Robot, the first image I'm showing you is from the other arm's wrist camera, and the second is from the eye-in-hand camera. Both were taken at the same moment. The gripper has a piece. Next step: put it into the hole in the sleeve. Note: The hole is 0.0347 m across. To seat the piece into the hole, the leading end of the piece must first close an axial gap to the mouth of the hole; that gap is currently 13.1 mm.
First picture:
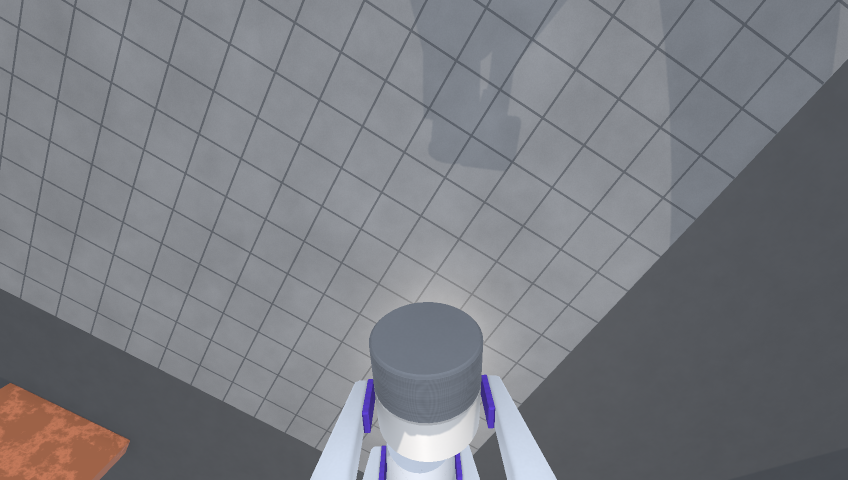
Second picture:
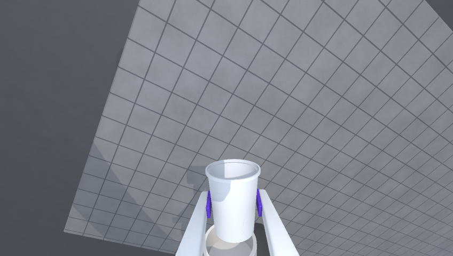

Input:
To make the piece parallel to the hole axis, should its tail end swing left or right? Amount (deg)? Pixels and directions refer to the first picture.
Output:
right, 1°

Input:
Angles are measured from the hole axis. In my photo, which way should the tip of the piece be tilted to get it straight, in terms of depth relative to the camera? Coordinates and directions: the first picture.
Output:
Away from the camera

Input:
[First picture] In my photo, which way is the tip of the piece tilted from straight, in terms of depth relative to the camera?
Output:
Toward the camera
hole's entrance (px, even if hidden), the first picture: (428,413)
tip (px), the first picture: (419,436)
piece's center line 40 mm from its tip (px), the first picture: (421,473)
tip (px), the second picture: (234,228)
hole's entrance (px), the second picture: (229,241)
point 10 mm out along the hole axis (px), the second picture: (228,231)
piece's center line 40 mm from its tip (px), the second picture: (233,175)
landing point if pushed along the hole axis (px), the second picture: (234,241)
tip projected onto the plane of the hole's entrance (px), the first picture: (418,413)
